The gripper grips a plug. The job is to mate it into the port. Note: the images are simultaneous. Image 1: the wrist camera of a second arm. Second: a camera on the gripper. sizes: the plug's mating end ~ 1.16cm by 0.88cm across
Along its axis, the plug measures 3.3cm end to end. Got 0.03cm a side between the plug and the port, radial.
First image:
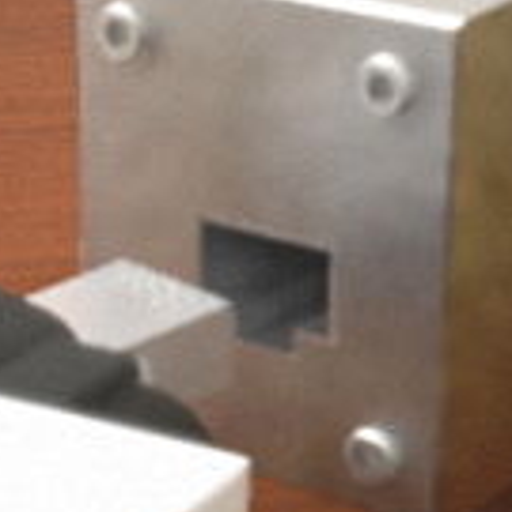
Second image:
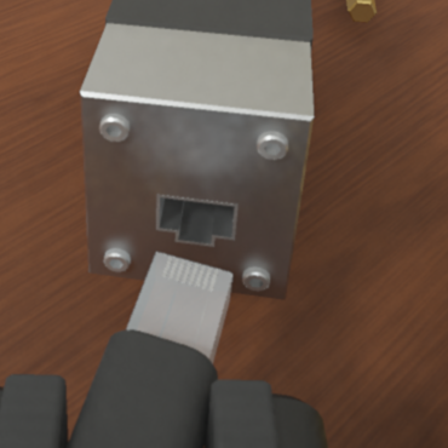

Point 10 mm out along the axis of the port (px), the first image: [187, 318]
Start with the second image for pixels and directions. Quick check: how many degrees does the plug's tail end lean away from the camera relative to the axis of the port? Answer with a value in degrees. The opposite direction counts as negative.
2
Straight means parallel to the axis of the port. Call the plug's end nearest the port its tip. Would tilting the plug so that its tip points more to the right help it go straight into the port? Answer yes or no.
no
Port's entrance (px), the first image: [265, 278]
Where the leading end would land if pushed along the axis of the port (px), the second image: [201, 214]
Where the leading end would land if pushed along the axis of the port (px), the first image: [274, 270]
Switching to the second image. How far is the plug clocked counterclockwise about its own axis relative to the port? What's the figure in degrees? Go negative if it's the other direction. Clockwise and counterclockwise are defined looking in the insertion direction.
-1
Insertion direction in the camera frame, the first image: [0.67, -0.38, 0.63]
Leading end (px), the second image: [193, 275]
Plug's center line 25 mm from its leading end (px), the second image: [138, 444]
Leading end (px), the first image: [178, 319]
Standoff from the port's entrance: 12.1 mm
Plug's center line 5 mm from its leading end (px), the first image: [129, 340]
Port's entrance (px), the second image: [196, 217]
